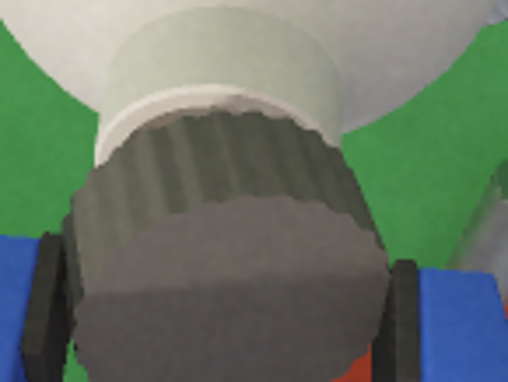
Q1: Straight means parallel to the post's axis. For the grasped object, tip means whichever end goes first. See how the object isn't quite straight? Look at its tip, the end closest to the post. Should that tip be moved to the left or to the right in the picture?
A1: Right
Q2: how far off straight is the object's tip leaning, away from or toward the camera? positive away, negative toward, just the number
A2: +10°
